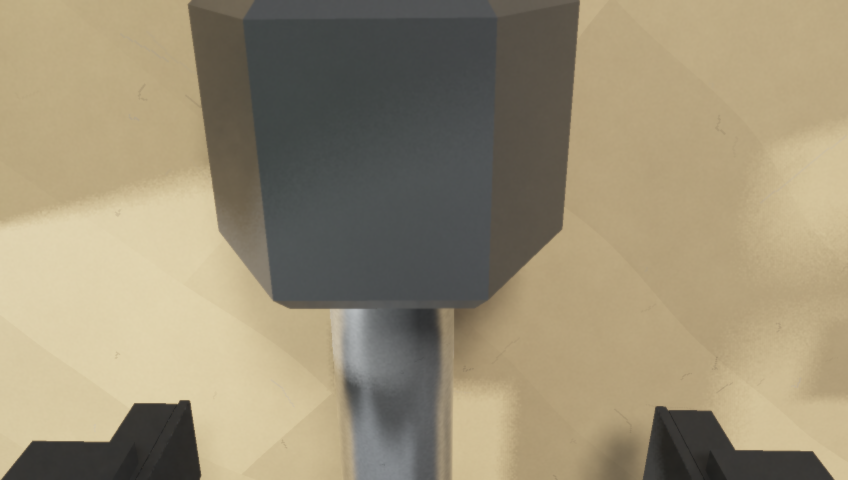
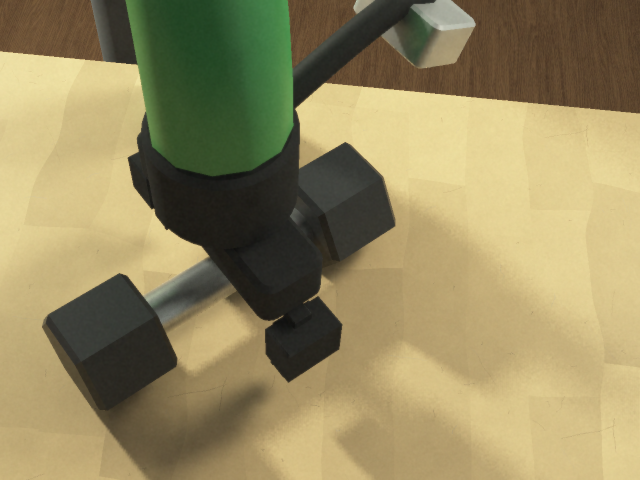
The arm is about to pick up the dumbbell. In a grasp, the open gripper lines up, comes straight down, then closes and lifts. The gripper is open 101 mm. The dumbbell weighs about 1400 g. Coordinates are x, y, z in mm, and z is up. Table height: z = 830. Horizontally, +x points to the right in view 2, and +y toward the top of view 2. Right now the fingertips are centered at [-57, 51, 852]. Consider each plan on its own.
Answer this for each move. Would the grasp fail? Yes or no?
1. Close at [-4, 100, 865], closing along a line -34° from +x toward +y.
Yes
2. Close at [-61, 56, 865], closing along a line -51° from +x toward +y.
Yes
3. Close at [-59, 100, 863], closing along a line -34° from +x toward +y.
Yes
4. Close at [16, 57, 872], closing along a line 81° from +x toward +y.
Yes
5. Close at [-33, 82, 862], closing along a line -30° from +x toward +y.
Yes
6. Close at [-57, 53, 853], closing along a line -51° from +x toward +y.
No
